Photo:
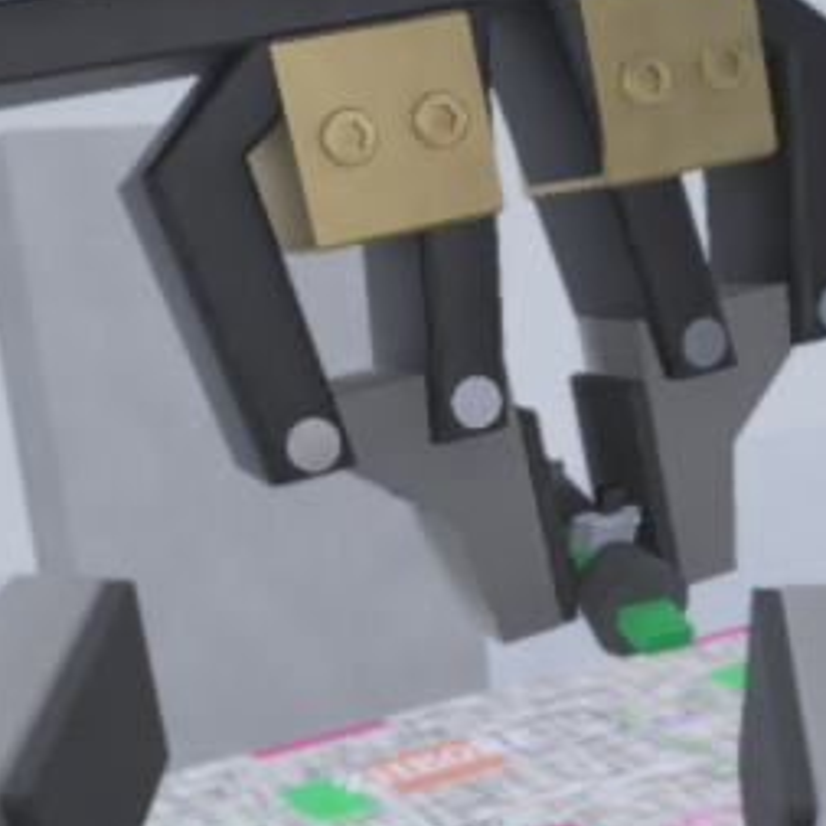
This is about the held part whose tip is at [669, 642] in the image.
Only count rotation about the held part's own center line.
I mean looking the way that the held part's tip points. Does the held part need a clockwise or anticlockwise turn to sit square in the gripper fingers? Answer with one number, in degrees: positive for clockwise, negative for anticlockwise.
10
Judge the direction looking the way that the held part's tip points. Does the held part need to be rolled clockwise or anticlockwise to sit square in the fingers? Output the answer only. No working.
Clockwise
